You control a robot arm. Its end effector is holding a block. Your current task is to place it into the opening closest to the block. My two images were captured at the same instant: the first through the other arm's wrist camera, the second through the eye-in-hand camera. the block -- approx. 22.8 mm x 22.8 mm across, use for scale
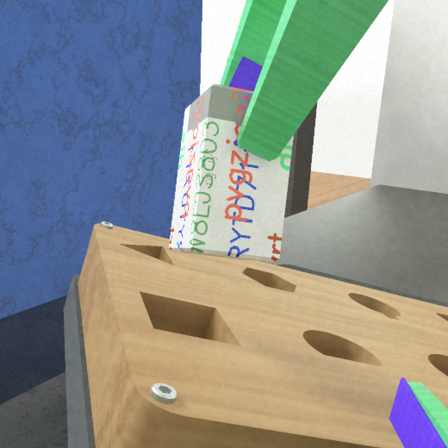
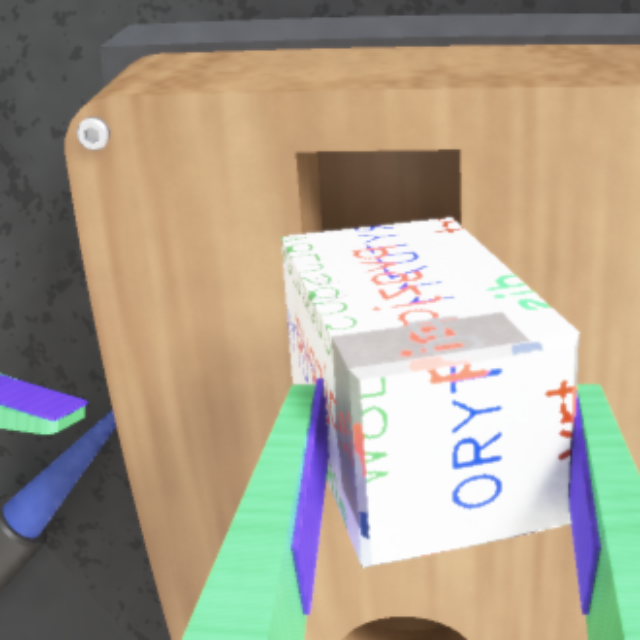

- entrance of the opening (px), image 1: (187, 317)
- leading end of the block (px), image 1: (220, 256)
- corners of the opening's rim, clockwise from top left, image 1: (139, 291), (215, 307), (241, 346), (153, 328)
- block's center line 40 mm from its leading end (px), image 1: (237, 107)
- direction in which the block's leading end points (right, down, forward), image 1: [-0.12, 0.99, -0.02]
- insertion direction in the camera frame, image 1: [-0.28, 0.92, 0.26]
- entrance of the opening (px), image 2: (381, 226)
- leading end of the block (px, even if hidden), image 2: (370, 305)
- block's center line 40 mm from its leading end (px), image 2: (467, 452)
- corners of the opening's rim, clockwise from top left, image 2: (295, 152), (460, 149), (462, 296), (307, 297)
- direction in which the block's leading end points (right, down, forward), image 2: [-0.31, -0.23, 0.92]
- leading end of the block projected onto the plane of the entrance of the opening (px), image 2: (378, 244)
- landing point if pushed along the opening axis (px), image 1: (198, 320)
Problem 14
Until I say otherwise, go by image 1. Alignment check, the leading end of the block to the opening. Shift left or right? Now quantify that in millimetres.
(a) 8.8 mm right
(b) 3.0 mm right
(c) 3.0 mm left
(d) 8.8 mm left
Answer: c
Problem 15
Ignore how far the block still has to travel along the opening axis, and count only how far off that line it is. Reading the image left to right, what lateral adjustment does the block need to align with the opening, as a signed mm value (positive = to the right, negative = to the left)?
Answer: -3.0 mm
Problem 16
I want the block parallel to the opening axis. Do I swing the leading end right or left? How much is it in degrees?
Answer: left, 12°
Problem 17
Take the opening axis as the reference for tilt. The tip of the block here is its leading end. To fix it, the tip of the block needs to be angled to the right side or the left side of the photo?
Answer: It needs to be angled to the left side.
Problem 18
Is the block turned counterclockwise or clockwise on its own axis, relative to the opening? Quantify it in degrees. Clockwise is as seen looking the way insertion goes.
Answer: clockwise, 1°
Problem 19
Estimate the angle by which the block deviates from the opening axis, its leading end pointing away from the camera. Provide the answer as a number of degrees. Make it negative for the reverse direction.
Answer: -15
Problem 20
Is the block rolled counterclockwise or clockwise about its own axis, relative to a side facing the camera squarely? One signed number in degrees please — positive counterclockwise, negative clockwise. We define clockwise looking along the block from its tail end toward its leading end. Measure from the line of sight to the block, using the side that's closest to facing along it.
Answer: 20
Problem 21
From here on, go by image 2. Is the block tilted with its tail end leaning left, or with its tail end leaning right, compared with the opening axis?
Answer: right
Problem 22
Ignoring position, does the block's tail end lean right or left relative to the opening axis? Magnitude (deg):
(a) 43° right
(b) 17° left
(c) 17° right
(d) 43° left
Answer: c
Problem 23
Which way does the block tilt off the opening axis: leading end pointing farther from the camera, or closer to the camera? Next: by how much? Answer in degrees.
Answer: farther, 9°
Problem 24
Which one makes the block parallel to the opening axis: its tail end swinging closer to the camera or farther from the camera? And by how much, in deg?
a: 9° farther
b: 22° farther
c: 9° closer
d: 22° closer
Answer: a
